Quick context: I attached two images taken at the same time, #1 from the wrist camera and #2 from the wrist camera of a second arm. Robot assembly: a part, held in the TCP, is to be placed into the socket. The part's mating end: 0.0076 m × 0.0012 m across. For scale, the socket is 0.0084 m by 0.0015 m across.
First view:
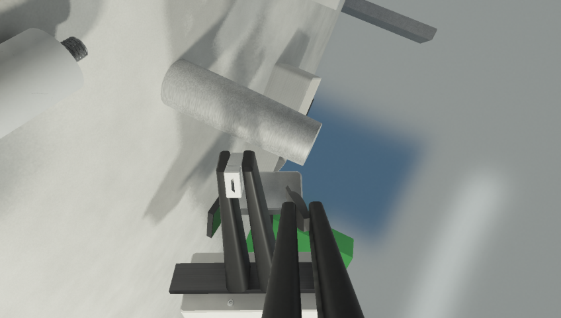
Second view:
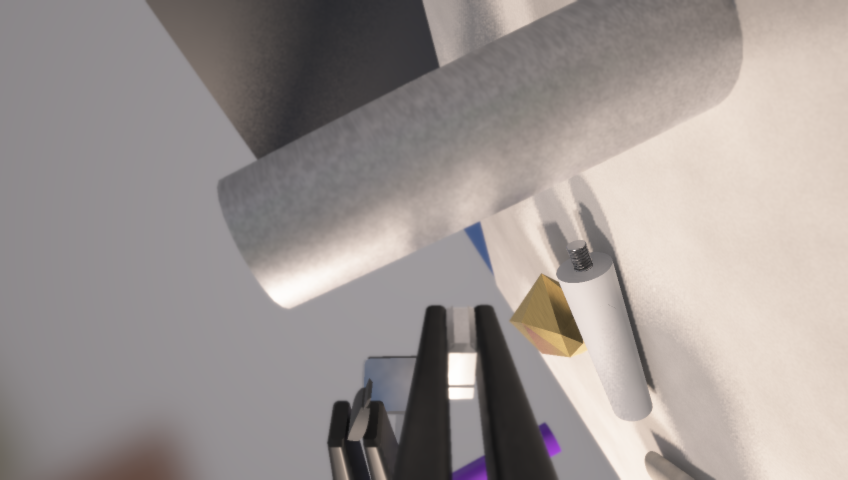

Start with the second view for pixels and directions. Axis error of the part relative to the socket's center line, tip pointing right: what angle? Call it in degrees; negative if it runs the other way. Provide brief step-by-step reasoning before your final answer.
Tip at (370, 389)
20 mm back along its center line: (356, 422)
If it were straight, that would be at (376, 422)
The difference has a component of 19.8 px left
At about 3.2 px/mm, that's 19.8 / 3.2 = 6.2 mm
Its back end leans asin(6.2 / 20) = 18° that way, so its tip points right
Answer: 18
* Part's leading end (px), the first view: (286, 192)
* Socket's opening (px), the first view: (232, 185)
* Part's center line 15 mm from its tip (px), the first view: (297, 209)
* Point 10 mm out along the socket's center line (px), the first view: (229, 196)
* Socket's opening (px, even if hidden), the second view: (459, 376)
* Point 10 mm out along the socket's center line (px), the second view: (458, 394)
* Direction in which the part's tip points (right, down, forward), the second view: [0.29, -0.71, -0.64]
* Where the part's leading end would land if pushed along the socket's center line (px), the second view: (369, 384)
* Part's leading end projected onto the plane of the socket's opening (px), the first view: (286, 189)

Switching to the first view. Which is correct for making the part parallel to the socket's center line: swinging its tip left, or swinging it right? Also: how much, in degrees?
18° right
